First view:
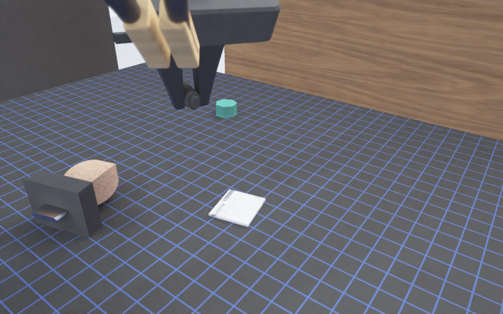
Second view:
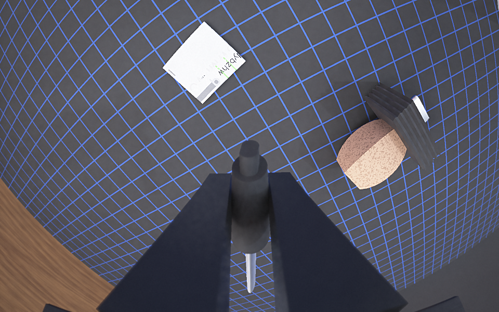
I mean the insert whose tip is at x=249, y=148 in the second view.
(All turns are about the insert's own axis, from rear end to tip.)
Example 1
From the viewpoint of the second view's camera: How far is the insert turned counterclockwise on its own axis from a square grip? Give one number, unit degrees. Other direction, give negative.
-8
